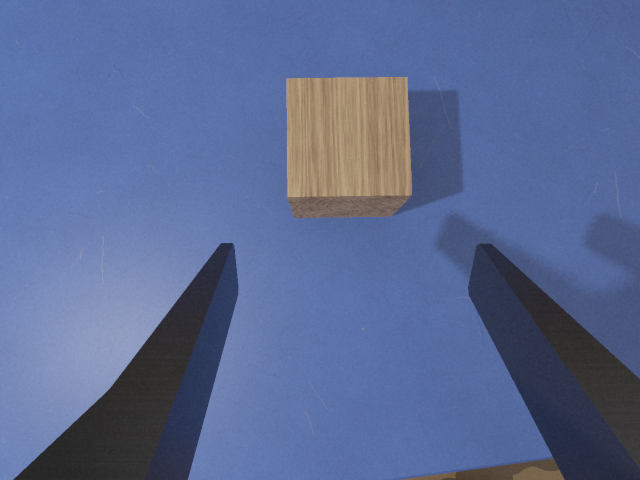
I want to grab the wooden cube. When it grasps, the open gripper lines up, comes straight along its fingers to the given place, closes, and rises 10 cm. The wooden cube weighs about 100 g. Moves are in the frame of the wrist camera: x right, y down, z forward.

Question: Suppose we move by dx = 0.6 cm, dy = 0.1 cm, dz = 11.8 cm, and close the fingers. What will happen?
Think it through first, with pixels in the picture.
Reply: Open fingertips: (290, 254) and (406, 255)
Their height above the table: 1.1 cm
Way in: clear.
Between the pads: nothing. They close 1.9 cm to the side of it.
Answer: The fingers miss it, and close on air.
